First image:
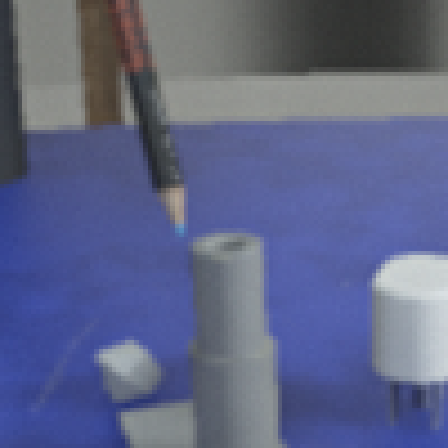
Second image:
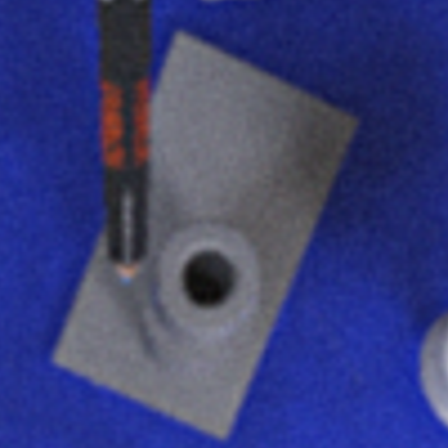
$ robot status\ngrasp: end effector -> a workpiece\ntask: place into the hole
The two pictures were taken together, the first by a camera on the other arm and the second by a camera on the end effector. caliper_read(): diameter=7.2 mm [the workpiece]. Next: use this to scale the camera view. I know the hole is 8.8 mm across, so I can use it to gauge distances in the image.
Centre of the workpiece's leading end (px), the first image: (181, 236)
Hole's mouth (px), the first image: (226, 243)
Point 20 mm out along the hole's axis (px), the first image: (221, 161)
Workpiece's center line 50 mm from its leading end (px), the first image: (128, 23)
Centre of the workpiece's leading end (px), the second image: (126, 280)
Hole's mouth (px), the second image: (208, 276)
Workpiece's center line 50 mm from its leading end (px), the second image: (125, 98)
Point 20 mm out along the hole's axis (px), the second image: (216, 256)
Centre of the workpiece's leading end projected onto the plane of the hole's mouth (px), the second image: (126, 284)
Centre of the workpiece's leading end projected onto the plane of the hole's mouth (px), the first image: (183, 258)
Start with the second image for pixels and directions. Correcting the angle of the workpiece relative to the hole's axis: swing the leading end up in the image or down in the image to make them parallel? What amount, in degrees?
Up, 17 deg
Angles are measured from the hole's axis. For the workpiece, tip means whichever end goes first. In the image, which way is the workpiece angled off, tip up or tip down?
Tip down
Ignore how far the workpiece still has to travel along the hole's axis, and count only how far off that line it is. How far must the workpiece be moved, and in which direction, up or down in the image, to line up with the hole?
1.4 mm up
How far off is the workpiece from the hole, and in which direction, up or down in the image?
1.4 mm down
